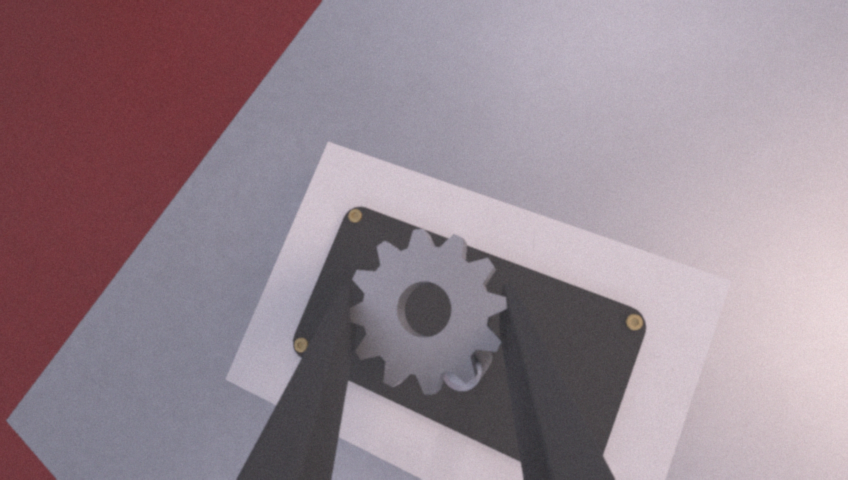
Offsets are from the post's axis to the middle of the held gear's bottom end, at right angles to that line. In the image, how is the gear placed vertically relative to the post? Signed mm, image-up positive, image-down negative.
+17.4 mm
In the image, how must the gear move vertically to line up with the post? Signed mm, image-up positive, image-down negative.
-17.4 mm
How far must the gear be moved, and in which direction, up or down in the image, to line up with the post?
17.4 mm down
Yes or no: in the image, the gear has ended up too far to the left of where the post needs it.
Yes
